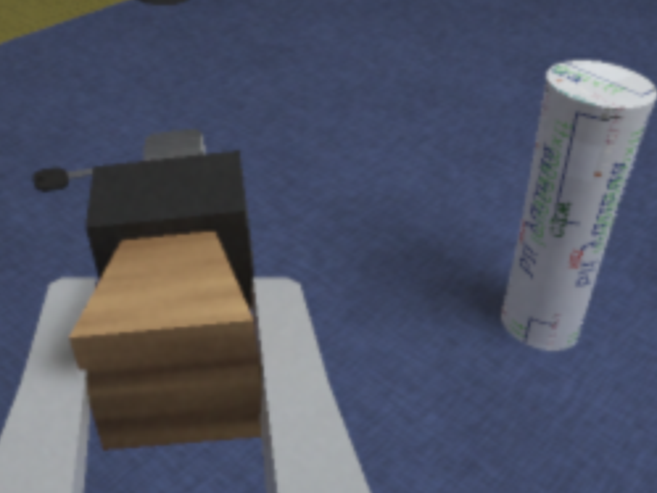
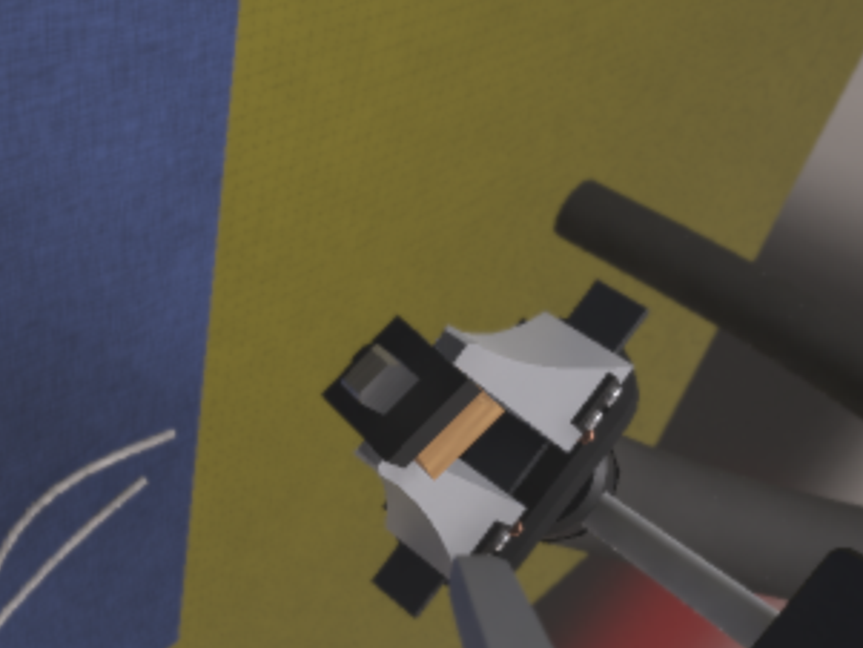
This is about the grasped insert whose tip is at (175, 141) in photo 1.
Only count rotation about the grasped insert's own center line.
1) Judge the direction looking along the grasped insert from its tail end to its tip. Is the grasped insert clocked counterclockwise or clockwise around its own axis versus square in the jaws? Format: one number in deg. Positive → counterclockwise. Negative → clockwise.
8
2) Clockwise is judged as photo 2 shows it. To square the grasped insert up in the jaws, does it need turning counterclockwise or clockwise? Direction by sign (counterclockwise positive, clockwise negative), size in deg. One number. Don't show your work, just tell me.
8
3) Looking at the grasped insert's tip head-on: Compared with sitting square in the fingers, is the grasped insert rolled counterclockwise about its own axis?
no
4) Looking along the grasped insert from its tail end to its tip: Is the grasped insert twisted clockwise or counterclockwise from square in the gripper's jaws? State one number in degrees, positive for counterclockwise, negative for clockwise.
8
